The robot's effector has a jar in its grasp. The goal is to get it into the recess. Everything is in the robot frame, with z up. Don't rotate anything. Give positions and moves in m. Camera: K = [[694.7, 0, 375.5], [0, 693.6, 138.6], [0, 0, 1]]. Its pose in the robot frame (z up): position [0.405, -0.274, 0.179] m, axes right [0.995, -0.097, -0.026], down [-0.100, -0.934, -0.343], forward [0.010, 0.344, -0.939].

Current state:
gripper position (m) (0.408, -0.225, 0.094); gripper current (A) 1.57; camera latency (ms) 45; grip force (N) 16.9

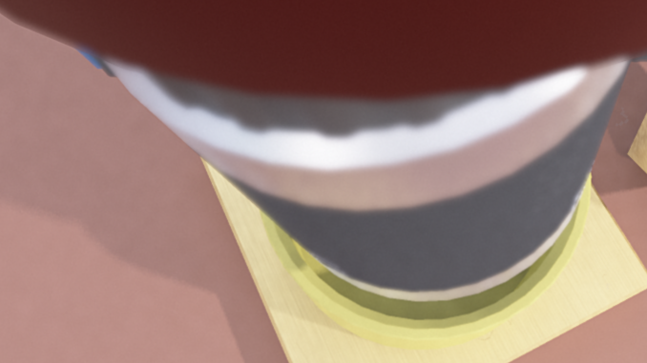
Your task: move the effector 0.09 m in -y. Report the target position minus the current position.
(0.000, -0.090, 0.000)
